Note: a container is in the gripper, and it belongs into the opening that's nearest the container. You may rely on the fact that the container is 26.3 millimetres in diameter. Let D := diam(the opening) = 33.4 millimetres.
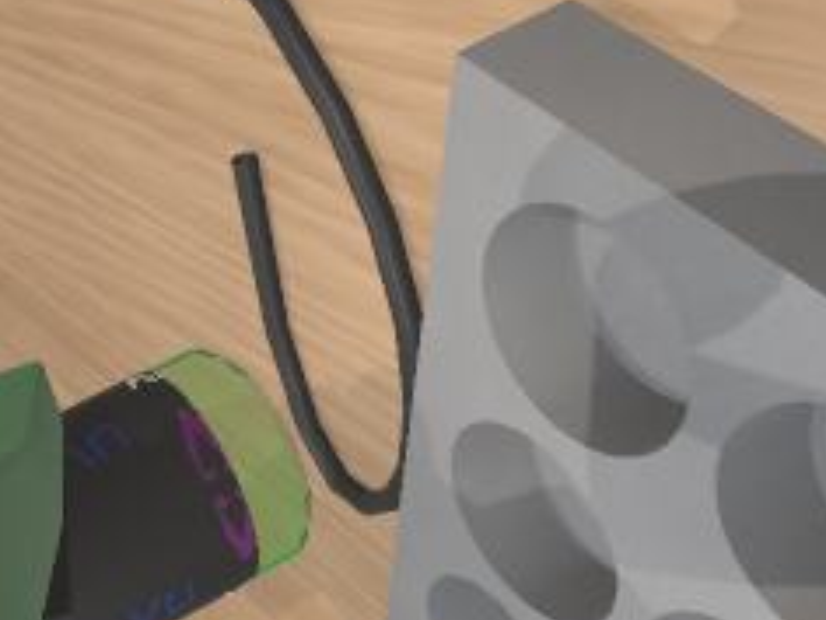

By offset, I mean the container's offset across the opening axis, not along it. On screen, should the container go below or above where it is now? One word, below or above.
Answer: below
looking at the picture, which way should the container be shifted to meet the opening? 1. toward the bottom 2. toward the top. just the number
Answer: 1
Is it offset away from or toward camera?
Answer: Toward
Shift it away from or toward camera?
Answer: Away
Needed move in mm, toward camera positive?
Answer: -2 mm
